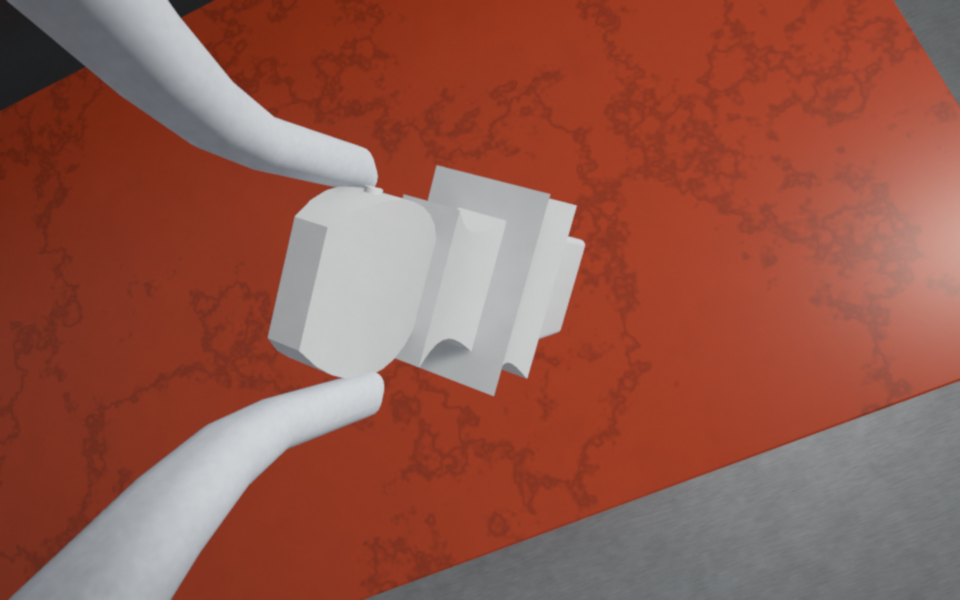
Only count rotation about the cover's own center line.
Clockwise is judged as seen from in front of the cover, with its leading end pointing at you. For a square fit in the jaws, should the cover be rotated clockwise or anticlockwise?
Clockwise
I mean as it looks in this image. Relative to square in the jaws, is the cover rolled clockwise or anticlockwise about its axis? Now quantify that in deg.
Clockwise, 18°
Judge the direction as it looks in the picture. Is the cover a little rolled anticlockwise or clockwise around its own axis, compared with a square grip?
Clockwise
